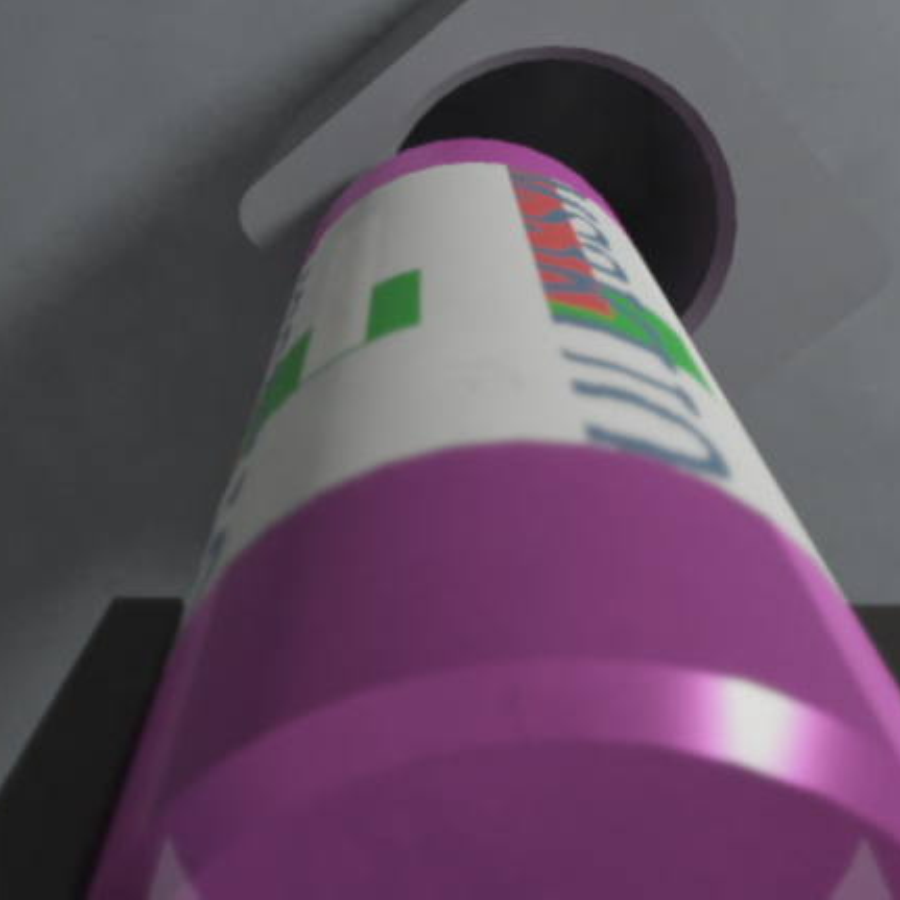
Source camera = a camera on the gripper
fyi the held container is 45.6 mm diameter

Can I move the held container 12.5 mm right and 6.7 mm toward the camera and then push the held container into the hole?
Yes. It's already straight, so go ahead.
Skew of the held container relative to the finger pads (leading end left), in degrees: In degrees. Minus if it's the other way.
1
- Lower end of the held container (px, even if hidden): (468, 297)
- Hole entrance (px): (549, 230)
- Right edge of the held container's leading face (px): (618, 272)
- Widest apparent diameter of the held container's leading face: 303 px
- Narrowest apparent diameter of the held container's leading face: 283 px
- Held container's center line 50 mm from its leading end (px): (490, 505)
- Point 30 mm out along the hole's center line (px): (576, 316)
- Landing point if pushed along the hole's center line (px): (467, 291)
